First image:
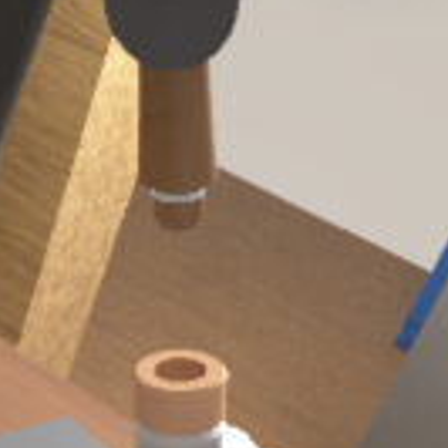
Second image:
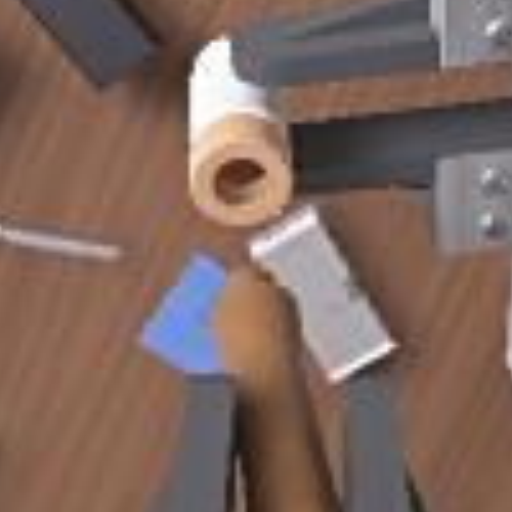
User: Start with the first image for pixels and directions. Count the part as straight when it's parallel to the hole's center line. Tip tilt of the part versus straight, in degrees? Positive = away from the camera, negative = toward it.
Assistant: +6°
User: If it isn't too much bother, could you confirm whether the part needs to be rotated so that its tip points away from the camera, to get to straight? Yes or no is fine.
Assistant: No
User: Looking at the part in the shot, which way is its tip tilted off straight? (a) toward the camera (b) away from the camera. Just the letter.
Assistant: b
